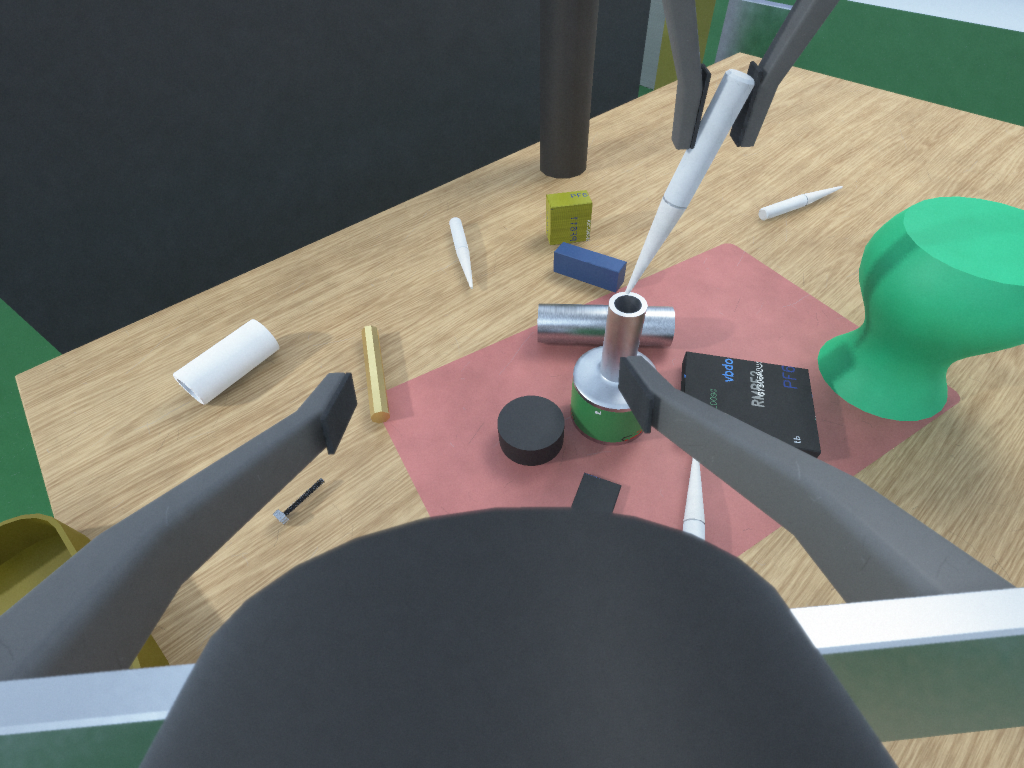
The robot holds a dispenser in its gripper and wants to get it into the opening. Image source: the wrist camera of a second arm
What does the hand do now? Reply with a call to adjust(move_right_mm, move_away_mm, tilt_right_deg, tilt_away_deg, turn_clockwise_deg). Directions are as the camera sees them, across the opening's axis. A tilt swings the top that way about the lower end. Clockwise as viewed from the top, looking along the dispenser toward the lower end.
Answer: adjust(1.4, 0.9, -16, -6, 0)
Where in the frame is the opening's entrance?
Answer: (628, 304)
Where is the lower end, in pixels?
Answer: (627, 293)
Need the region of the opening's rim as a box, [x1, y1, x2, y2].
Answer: [614, 295, 641, 313]
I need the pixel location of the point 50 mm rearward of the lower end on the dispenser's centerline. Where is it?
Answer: (674, 202)
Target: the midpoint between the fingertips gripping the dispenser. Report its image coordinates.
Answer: (711, 142)
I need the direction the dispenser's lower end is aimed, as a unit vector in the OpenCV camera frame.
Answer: [-0.25, 0.64, 0.72]
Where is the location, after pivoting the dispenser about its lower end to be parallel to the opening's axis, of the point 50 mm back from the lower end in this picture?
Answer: (642, 201)
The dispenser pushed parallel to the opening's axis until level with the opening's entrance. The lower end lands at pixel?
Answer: (625, 304)
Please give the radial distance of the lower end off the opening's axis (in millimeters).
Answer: 1.6 mm
